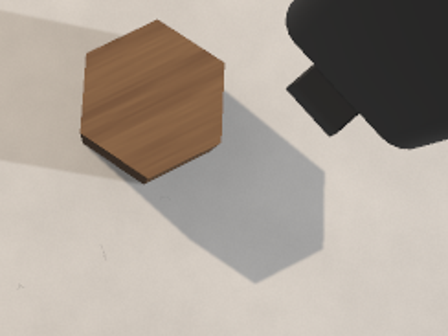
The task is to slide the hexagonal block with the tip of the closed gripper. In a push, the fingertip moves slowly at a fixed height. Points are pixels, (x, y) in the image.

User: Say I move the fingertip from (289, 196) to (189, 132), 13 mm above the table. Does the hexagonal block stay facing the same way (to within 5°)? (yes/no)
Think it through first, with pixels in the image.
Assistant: In the image, it goes mostly left.
The center of mass is at (150, 104).
The push's line passes through the center of mass.
Pushing left, through the center of mass, slides it with almost no turn.
Answer: yes
